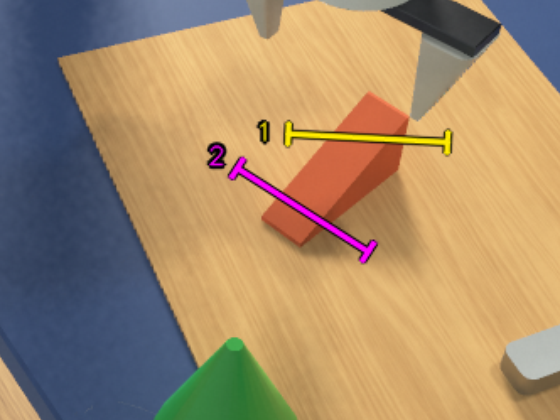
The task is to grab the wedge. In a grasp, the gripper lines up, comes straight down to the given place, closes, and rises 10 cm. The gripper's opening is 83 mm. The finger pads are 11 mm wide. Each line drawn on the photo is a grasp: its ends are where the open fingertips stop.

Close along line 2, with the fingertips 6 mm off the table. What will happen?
It's held firmly, and lifts cleanly.
